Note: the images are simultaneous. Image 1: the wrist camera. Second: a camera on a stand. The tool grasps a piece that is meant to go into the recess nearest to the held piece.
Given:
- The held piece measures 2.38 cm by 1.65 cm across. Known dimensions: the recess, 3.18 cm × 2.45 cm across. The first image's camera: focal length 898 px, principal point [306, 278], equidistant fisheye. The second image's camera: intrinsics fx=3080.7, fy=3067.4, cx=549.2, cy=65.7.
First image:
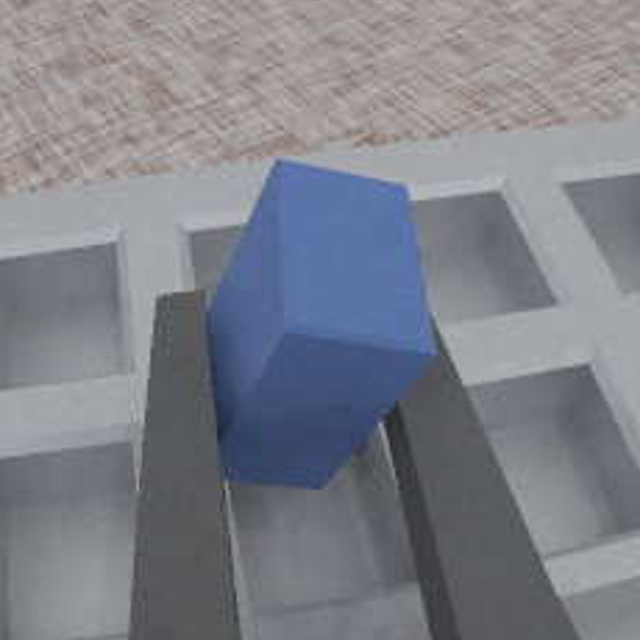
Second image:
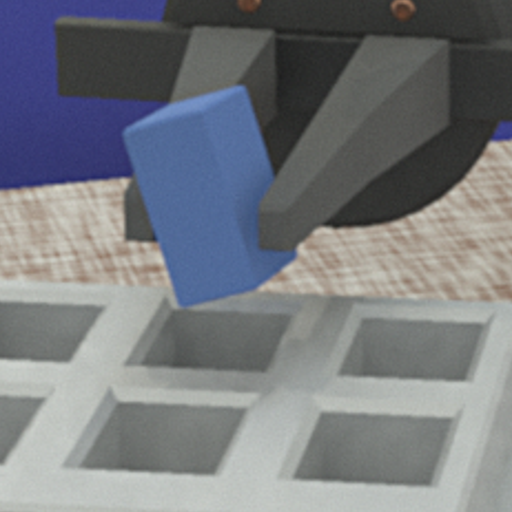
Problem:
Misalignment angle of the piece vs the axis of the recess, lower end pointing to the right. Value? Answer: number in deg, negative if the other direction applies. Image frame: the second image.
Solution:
16
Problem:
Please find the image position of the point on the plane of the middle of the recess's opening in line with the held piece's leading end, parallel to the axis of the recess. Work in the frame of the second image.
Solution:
[242, 349]
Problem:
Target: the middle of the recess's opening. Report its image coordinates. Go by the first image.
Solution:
[315, 494]
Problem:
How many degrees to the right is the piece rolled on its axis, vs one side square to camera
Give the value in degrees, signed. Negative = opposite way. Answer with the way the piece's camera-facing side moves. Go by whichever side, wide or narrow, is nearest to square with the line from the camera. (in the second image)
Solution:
-23
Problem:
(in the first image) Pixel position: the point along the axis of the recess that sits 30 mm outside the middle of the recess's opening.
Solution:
[316, 367]
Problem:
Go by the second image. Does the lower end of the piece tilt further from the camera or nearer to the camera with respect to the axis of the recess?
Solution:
Nearer
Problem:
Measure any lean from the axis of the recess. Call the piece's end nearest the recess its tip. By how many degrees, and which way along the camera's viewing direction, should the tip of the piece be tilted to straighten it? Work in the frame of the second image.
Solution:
13° away from the camera
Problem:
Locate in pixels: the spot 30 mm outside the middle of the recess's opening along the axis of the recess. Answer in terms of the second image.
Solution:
[212, 187]
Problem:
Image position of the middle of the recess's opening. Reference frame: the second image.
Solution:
[216, 332]
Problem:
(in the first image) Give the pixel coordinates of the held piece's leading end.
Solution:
[258, 407]
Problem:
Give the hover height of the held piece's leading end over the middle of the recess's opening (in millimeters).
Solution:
13.5
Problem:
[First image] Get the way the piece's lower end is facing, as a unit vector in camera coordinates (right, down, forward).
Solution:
[-0.33, 0.59, 0.74]
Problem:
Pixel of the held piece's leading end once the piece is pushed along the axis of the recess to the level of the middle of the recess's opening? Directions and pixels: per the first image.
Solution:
[262, 460]
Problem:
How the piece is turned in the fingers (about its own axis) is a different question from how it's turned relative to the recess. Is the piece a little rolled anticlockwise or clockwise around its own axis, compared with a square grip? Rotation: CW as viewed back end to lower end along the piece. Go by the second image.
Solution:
Clockwise
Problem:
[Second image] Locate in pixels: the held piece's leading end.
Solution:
[240, 283]
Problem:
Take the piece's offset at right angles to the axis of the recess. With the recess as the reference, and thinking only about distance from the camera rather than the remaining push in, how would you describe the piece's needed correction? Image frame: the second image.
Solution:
Further from the camera
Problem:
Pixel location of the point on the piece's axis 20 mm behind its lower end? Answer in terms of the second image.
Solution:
[208, 184]
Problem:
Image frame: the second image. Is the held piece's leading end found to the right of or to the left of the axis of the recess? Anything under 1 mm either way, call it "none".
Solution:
Right
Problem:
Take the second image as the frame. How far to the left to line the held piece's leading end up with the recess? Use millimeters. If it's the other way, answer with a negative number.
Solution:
4.9
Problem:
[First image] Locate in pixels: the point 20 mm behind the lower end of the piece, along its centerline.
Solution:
[306, 327]
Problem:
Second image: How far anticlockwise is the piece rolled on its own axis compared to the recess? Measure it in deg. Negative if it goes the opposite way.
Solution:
-7
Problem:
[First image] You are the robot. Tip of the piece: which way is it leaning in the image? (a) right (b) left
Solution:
b
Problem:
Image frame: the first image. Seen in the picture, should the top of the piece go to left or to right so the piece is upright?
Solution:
left
